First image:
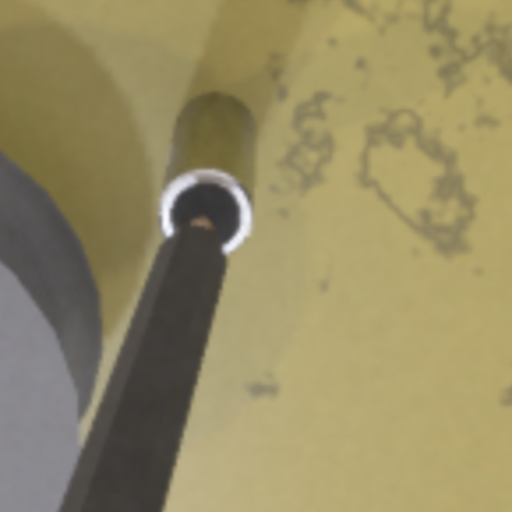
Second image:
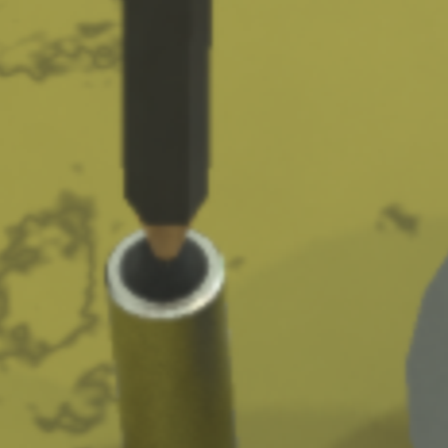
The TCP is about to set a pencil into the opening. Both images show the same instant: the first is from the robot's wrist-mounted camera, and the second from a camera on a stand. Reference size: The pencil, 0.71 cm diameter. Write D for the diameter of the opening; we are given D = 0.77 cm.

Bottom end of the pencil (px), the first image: (205, 218)
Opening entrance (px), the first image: (205, 216)
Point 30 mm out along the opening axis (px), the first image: (192, 336)
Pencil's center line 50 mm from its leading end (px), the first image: (130, 453)
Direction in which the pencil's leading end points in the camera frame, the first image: [0.07, -0.27, 0.96]
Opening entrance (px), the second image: (163, 267)
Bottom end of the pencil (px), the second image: (165, 265)
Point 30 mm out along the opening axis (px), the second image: (143, 33)
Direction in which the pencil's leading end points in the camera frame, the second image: [-0.07, 0.66, 0.75]
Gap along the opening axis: 0 mm
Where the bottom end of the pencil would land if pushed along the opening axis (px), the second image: (165, 266)
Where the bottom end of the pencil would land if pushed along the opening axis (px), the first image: (205, 218)

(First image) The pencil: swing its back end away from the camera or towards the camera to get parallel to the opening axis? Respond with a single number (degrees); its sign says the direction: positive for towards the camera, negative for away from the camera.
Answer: +1

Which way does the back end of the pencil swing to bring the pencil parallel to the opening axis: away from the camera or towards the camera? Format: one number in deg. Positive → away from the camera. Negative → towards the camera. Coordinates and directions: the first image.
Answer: -1

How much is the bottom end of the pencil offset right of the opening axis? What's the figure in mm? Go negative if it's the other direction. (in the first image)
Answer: 0

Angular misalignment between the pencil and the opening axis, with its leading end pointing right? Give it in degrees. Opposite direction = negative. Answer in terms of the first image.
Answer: +4

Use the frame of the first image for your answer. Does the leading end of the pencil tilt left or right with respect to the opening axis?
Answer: Right

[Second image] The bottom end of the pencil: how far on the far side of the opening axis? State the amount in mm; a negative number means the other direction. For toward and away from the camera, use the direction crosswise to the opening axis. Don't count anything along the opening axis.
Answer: 0

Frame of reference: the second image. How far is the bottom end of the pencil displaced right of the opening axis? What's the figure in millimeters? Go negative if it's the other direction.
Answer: 0

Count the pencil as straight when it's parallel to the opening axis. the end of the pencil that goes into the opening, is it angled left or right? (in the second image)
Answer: left

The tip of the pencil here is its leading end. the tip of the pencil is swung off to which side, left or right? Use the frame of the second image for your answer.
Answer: left
